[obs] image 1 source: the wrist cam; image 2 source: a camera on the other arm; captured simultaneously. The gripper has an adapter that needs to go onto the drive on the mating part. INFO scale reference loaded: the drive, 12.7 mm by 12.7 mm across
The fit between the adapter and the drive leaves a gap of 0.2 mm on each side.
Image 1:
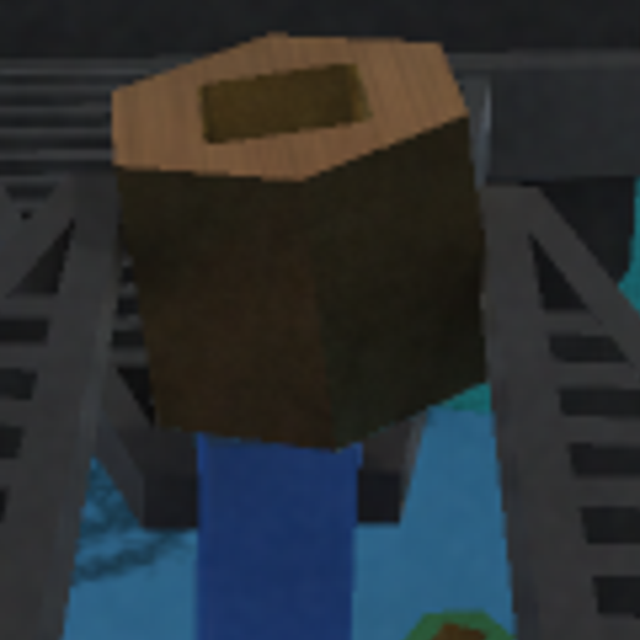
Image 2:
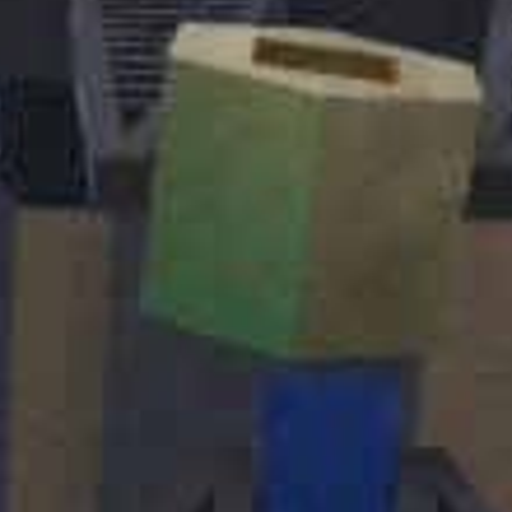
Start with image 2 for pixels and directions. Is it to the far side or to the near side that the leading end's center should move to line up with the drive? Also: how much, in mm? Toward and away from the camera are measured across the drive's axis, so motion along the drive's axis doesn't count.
near side, 1 mm
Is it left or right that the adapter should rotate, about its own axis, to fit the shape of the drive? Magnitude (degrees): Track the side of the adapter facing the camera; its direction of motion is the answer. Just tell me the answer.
right, 0.9°
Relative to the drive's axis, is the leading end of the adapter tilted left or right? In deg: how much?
left, 8.2°
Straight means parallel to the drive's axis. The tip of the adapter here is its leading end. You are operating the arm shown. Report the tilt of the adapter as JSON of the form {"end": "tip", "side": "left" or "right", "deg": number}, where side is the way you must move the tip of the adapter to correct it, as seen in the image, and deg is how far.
{"end": "tip", "side": "right", "deg": 8.2}
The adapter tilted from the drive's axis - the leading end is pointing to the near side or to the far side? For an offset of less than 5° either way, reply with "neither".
neither
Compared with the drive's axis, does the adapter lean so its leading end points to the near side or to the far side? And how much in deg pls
far side, 2.2°
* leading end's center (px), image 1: [317, 360]
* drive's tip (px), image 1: [276, 404]
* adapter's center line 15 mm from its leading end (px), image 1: [295, 196]
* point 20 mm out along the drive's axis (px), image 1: [282, 189]
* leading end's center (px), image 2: [290, 308]
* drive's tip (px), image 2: [325, 363]
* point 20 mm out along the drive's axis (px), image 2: [324, 149]
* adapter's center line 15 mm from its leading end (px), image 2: [313, 151]
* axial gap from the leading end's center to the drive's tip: 5 mm
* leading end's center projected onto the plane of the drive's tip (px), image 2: [291, 359]
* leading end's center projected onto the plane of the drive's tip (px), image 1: [316, 411]
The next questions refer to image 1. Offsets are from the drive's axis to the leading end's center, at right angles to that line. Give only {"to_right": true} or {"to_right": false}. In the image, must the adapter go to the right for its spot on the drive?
{"to_right": false}
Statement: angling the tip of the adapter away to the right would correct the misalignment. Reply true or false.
false
